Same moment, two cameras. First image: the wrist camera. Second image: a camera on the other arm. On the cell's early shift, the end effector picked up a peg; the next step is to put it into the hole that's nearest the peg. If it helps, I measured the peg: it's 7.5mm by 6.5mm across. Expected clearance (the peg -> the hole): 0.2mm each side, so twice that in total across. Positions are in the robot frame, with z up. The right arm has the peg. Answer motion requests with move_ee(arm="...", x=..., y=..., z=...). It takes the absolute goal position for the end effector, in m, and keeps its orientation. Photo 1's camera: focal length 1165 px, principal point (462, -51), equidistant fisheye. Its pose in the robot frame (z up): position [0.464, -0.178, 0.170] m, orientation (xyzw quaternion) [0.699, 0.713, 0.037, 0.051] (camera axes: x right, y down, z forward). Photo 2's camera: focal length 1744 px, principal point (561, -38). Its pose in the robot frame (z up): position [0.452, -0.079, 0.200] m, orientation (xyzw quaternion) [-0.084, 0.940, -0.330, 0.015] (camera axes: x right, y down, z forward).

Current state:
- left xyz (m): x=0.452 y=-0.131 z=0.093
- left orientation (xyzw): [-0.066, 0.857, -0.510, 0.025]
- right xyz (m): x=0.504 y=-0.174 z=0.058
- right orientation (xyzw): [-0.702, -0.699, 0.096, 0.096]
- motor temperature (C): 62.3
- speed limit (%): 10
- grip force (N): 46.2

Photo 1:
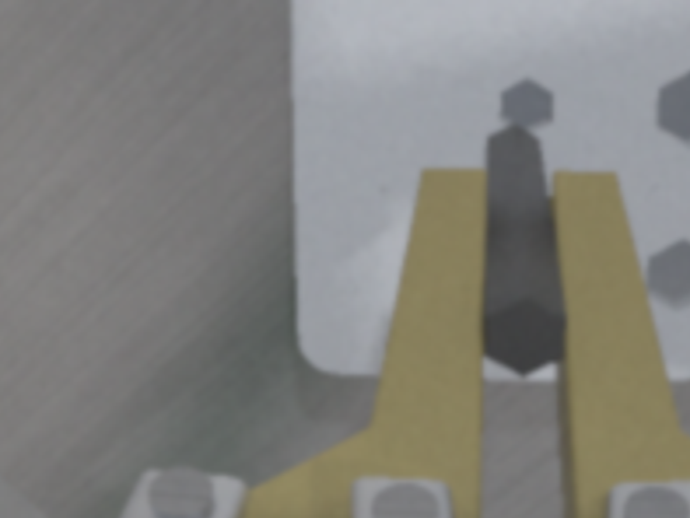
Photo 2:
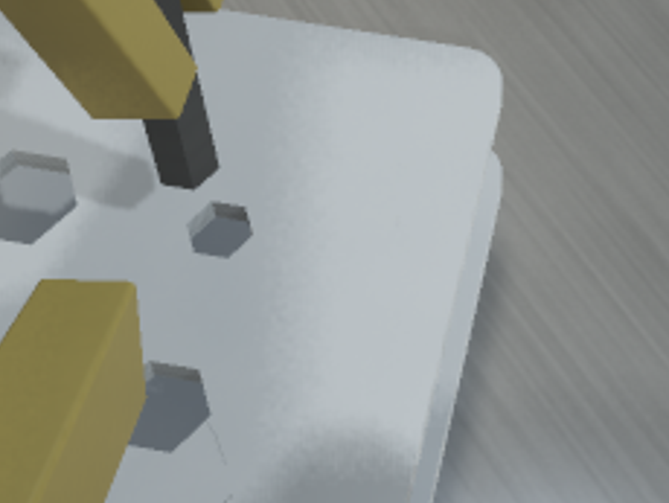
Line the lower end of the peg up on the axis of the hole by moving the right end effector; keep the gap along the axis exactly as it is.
move_ee(arm="right", x=0.501, y=-0.172, z=0.058)
